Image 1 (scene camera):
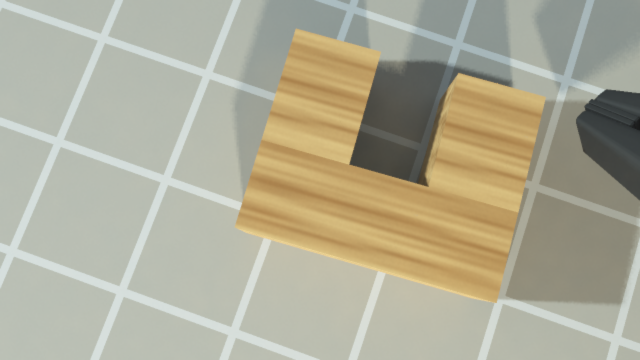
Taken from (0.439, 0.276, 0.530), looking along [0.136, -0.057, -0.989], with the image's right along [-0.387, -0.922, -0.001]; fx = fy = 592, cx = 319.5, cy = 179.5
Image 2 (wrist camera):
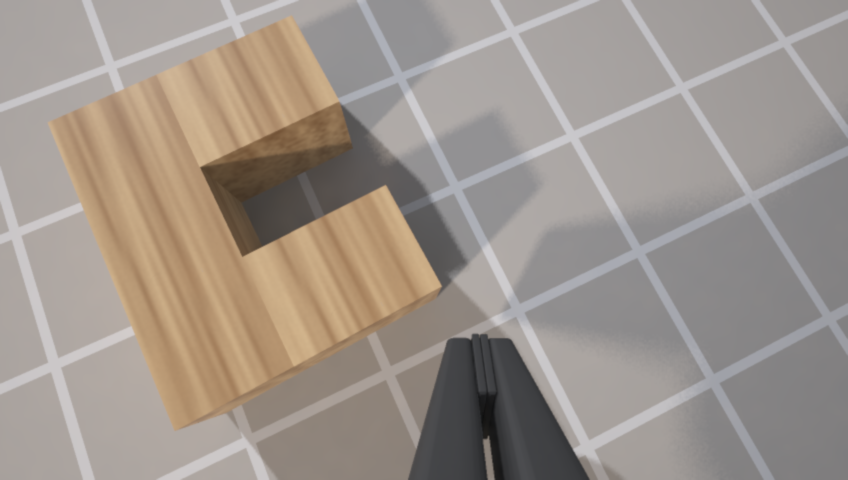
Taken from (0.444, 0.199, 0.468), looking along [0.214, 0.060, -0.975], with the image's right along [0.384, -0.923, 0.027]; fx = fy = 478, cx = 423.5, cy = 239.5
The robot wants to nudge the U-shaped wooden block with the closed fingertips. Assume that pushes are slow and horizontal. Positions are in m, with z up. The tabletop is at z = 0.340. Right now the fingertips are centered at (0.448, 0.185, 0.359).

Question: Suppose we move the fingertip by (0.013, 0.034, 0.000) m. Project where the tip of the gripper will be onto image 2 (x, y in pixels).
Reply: (360, 246)

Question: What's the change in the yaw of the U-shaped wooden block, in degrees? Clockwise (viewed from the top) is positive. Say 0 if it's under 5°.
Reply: -9

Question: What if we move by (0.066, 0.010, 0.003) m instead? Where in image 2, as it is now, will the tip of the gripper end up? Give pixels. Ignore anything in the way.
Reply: (535, 86)

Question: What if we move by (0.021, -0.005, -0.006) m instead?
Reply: (523, 281)

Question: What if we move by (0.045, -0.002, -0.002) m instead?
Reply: (548, 187)

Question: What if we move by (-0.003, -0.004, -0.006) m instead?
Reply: (484, 374)
